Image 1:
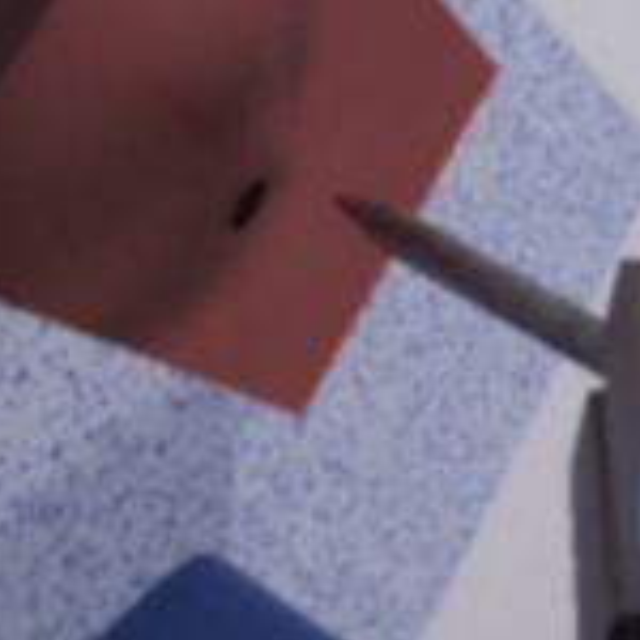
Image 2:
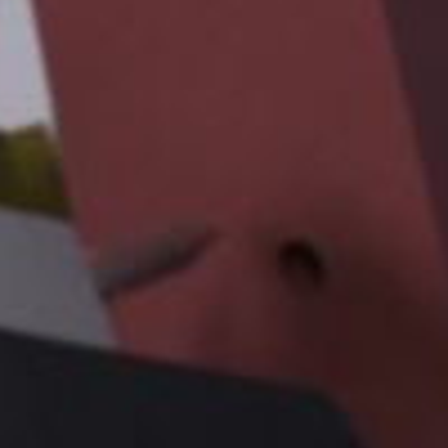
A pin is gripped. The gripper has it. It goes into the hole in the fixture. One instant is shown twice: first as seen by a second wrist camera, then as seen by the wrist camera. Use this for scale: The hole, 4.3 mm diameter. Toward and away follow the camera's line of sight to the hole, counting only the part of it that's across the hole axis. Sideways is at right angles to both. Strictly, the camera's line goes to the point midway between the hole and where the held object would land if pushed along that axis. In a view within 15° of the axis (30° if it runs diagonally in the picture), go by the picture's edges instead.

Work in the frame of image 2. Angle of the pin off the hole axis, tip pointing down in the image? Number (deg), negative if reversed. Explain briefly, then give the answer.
Tip at [218, 231]
10 mm back along its center line: [134, 263]
If it were straight, that would be at [135, 260]
The difference has a component of 2.1 px down in the image
At about 14.91 px/mm, that's 2.1 / 14.91 = 0.1 mm
Its back end leans asin(0.1 / 10) = 1° that way, so its tip points up in the image
Answer: -1
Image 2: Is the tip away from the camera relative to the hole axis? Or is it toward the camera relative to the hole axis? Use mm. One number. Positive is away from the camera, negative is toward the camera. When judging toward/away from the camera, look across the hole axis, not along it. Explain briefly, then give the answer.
Image 2: tip at [218, 231], hole at [300, 268]
Image 1: tip at [334, 196], hole at [248, 205]
Let g be the gap along the axis, d the offset away from image 2's camera, and s the offset downward in image 2
s ≈ -4.4 mm
In image 2 it looks 4.5 mm out along the axis: 0.62 g + 0.79 d + 0.02 s = 4.5
In image 1 it looks 5.2 mm out along the axis: 0.91 g - 0.1 d - 0.4 s = 5.2
Solving: g = 4.1 mm, d = 2.6 mm
Answer: 2.6
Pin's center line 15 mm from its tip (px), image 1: [500, 290]
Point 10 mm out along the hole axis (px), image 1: [357, 270]
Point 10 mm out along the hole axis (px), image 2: [220, 299]
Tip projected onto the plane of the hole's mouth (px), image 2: [250, 219]
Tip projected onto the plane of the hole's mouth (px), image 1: [291, 171]
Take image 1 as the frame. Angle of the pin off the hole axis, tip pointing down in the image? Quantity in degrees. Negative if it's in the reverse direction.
1
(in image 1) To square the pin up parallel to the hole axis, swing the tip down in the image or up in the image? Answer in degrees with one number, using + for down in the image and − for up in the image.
-1
